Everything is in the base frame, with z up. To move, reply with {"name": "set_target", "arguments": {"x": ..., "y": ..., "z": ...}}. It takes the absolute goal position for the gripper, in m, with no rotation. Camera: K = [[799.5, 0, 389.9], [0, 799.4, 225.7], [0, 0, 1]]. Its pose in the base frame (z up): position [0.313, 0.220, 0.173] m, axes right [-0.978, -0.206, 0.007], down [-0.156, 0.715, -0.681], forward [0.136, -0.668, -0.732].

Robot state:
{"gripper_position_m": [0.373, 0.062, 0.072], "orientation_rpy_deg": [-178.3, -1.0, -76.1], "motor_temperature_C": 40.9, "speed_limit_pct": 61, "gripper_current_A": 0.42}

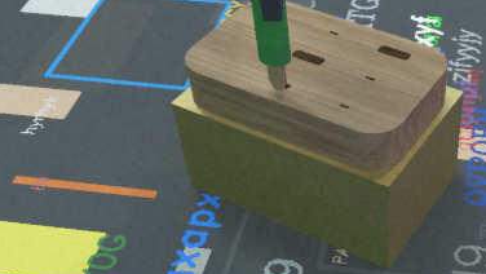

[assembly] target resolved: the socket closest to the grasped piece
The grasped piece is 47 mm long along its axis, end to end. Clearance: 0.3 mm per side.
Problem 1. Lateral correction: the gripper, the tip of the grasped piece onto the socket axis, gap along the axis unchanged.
{"name": "set_target", "arguments": {"x": 0.374, "y": 0.059, "z": 0.072}}
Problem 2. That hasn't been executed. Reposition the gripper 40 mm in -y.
{"name": "set_target", "arguments": {"x": 0.373, "y": 0.022, "z": 0.072}}
